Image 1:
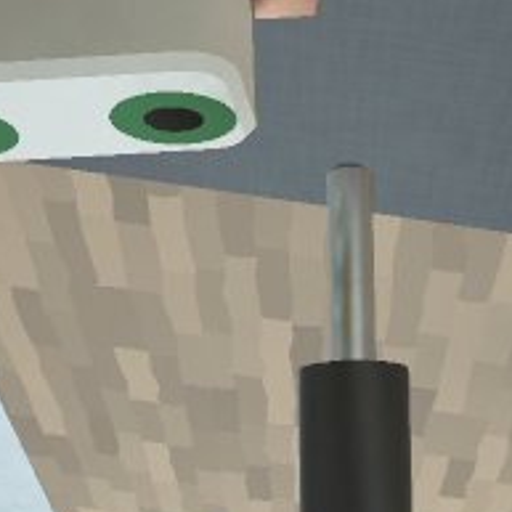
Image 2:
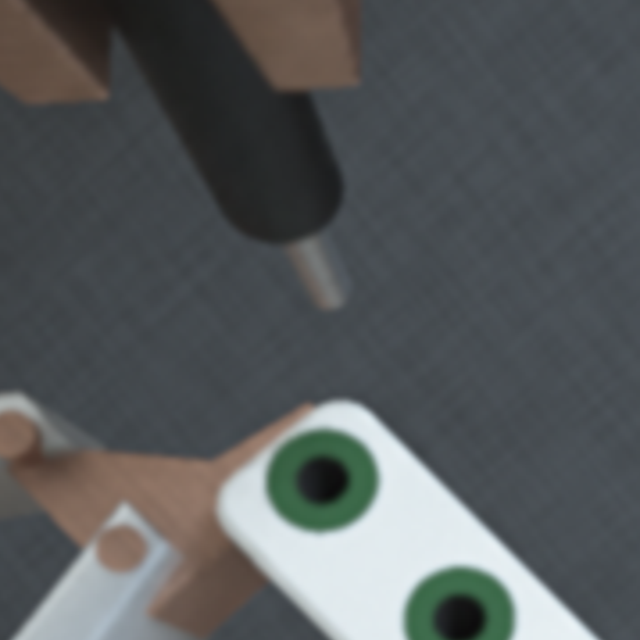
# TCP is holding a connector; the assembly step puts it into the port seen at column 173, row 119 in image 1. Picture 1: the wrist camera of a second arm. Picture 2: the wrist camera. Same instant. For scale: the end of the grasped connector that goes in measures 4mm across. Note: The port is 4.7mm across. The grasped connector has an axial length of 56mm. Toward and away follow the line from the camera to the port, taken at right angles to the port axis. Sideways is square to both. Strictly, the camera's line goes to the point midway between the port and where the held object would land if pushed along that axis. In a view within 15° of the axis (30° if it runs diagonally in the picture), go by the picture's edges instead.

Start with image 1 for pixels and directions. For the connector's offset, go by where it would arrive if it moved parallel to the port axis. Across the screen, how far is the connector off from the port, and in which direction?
14.2 mm to the right
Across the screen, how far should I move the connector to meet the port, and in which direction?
14.2 mm to the left
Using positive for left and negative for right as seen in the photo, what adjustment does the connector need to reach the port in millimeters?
+14.2 mm
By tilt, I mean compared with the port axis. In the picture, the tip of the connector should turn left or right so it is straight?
left
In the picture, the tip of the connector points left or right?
right
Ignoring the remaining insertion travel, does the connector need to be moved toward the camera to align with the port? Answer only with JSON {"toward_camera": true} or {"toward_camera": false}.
{"toward_camera": true}
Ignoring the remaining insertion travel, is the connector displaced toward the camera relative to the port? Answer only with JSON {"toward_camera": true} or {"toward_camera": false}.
{"toward_camera": false}
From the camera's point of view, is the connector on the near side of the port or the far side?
The far side.
